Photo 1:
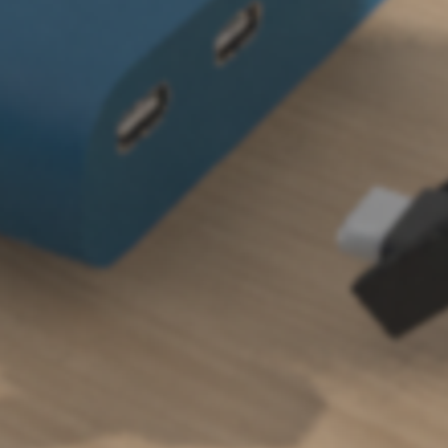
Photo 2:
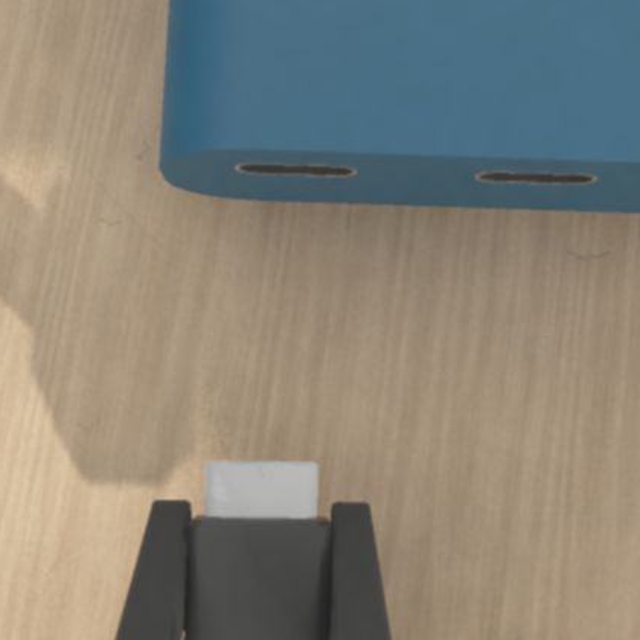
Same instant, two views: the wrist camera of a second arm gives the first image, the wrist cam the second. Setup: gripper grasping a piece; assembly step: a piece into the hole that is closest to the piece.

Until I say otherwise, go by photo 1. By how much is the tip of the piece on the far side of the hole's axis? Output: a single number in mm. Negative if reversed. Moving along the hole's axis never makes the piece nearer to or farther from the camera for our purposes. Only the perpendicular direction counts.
-0.4
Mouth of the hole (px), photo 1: (143,117)
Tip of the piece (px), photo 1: (356,218)
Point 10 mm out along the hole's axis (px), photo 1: (204,136)
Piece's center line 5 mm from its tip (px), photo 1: (390,229)
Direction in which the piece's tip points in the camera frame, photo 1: [-0.87, -0.29, 0.39]
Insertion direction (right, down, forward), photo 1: [-0.87, -0.29, 0.40]
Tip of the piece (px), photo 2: (261,461)
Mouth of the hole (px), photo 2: (295,169)
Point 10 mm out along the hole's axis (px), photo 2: (293,248)
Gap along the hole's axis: 35.7 mm
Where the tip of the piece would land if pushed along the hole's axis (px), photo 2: (273,174)
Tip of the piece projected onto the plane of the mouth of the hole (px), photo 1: (132,145)
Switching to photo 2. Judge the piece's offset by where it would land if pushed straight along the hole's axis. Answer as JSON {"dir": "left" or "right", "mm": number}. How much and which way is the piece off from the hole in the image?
{"dir": "left", "mm": 2.8}
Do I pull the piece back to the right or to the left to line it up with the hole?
right
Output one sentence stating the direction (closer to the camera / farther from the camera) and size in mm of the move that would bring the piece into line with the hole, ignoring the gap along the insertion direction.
Move it 3.4 mm closer to the camera.
